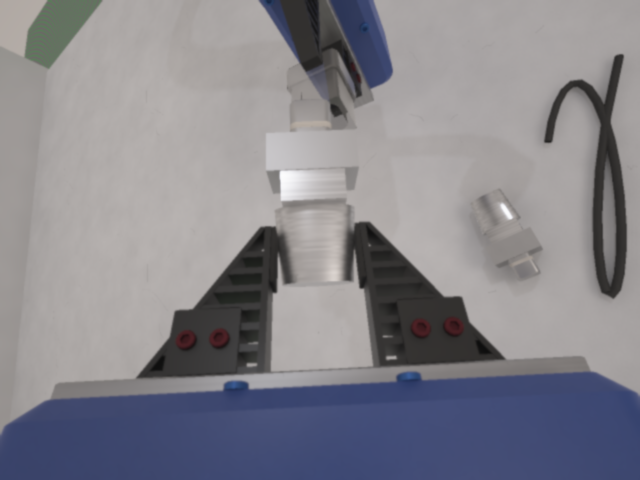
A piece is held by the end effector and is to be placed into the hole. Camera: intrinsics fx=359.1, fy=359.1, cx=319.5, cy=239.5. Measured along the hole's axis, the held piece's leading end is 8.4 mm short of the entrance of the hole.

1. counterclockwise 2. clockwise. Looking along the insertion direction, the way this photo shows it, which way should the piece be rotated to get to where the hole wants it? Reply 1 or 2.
1
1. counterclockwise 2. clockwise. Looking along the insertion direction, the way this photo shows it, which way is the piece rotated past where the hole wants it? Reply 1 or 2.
2
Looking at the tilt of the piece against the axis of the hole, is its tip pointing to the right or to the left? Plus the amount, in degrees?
1.7° right
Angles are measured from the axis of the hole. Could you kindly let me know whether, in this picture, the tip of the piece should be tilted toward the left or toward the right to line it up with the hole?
The tip should be tilted toward the left.
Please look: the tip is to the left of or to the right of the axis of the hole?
left
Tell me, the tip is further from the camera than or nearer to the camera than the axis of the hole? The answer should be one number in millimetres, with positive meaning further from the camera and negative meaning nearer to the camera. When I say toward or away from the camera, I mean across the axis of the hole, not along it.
-15.0
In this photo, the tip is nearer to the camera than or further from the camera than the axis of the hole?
nearer
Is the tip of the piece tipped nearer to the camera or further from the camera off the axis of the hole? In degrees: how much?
7.7° nearer
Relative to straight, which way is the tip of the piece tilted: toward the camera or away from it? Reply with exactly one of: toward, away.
toward
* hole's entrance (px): (325,122)
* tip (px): (309,111)
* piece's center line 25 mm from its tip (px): (312,175)
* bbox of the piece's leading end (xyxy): [289, 98, 328, 123]
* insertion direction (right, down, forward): [-0.07, -0.90, 0.42]
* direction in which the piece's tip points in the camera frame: [-0.05, -0.95, 0.29]
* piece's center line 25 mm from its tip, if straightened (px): (314,169)
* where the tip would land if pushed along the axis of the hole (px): (308,94)
